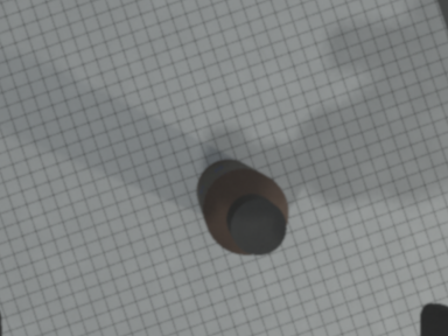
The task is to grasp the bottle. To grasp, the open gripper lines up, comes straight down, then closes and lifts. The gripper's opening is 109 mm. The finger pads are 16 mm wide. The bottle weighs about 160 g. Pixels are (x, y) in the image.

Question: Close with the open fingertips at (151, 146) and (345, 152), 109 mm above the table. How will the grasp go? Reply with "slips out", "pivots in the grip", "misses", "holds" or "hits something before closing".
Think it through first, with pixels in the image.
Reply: Way in: clear.
Between the pads: nothing. They close 10 mm to the side of it.
Answer: misses
